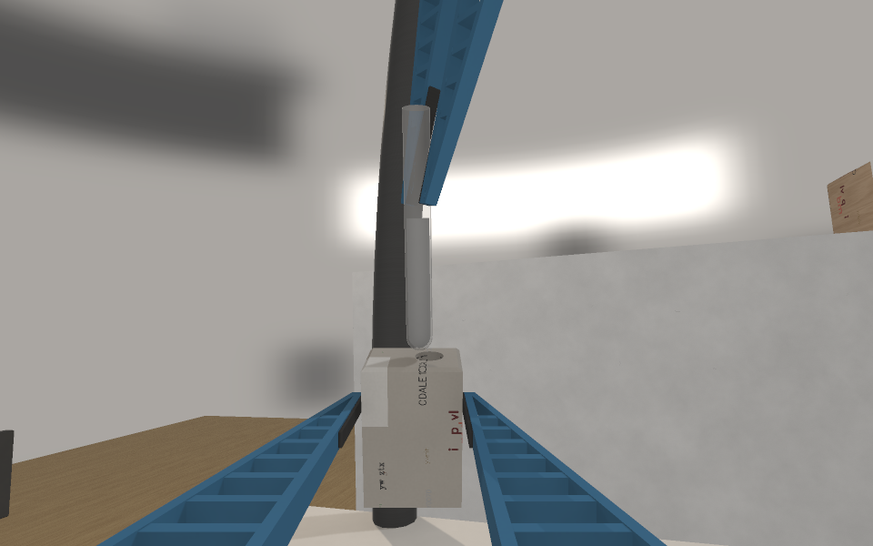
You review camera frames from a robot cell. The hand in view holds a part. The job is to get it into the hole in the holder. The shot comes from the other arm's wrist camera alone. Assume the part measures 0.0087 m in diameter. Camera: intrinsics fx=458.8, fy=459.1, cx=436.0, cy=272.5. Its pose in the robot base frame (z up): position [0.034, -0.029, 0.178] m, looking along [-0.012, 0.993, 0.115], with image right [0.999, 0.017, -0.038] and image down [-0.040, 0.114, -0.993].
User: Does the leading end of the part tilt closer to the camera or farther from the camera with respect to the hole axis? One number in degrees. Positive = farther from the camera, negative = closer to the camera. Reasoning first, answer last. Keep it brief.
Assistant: If it were straight, the part would be seen about 72° from end-on
It's seen about 73° from end-on
Its rear end leans 73 - 72 = 1° farther from the camera, so its leading end points closer to the camera
Answer: -1
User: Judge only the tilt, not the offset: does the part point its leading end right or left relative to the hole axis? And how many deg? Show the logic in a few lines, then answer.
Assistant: Leading end at (419, 349)
50 mm back along its center line: (417, 198)
If it were straight, that would be at (418, 198)
The difference has a component of 1.5 px left
At about 3.12 px/mm, that's 1.5 / 3.12 = 0.5 mm
Its rear end leans asin(0.5 / 50) = 1° that way, so its leading end points right
Answer: 1 deg right
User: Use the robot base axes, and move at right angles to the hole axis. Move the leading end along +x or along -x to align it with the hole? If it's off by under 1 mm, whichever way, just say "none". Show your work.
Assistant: Move right ≈ 3.2 mm, along [1.00, 0.04, -0.03]
Move farther from the camera ≈ 1.3 mm, along [-0.03, 0.97, 0.26]
x: 3.2 × 1.0 + 1.3 × -0.03 = 3.2 mm
Answer: +x
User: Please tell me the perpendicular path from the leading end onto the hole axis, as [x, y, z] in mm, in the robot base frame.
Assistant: [3.2, 1.4, 0.2]
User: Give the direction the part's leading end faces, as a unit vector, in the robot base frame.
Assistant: [-0.03, 0.24, -0.97]
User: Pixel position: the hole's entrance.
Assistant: (429, 355)
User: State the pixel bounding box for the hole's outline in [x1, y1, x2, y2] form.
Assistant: [415, 351, 443, 360]
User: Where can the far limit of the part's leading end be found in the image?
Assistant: (419, 347)
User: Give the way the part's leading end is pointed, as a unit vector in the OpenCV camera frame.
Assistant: [0.01, 0.99, 0.13]
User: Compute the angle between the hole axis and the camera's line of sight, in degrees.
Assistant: 71
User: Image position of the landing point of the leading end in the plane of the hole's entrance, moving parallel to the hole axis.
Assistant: (419, 357)
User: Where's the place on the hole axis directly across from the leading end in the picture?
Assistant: (429, 348)
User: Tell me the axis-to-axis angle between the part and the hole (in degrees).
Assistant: 1
